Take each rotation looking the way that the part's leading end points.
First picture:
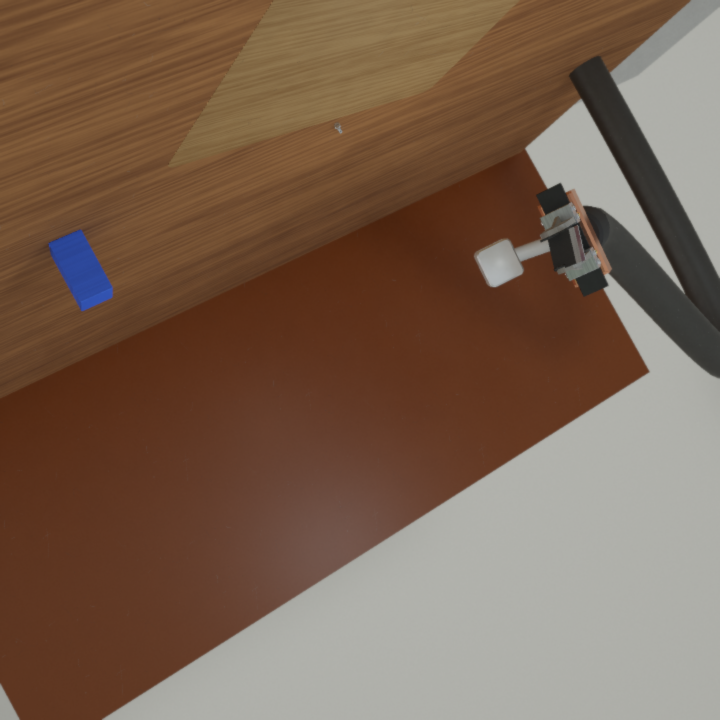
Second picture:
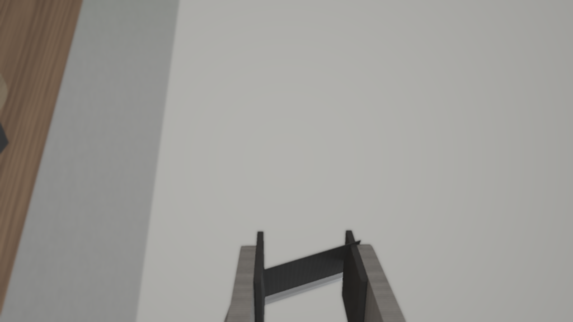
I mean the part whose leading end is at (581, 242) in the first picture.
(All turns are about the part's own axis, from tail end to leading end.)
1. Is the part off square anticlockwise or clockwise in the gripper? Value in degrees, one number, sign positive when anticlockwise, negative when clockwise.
+17
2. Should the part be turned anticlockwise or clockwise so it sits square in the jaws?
Clockwise
